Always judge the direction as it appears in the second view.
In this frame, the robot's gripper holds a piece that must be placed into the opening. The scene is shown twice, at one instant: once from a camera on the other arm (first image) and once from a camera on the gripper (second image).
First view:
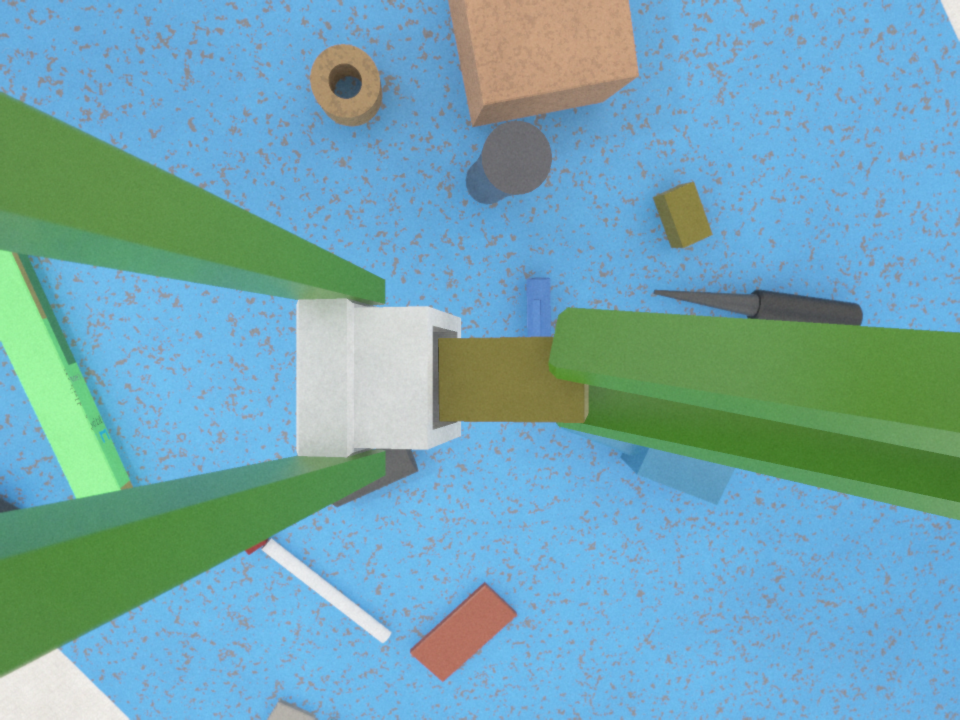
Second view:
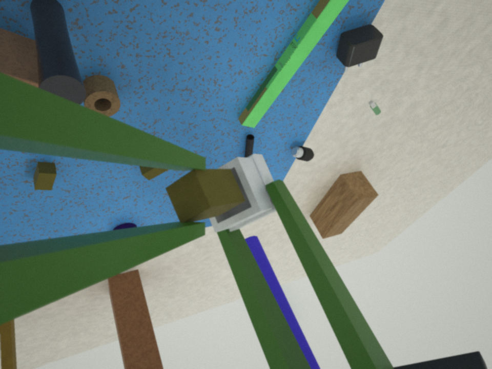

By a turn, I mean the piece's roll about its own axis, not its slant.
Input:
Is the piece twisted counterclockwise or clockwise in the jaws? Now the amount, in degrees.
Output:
counterclockwise, 26.8°
